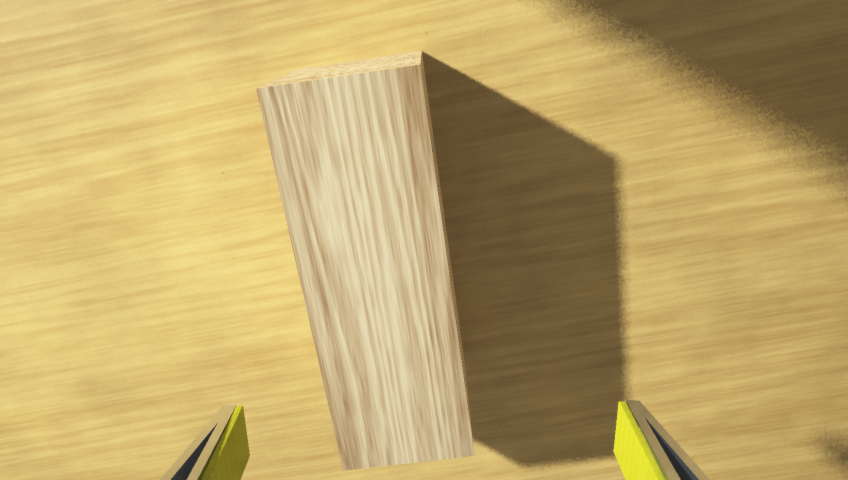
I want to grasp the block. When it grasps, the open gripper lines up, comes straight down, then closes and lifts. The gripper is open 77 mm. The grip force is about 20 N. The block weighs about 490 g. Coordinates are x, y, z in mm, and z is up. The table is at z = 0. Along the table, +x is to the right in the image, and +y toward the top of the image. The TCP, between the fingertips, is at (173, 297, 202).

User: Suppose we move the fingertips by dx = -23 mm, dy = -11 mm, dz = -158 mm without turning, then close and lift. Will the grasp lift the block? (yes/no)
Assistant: yes
